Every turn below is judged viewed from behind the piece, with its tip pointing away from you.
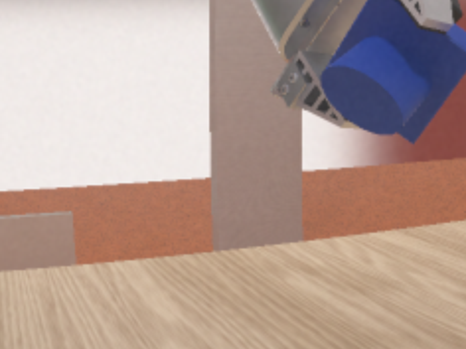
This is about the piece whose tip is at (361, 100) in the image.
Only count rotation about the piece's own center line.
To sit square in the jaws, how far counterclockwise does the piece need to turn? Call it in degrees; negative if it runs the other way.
+4
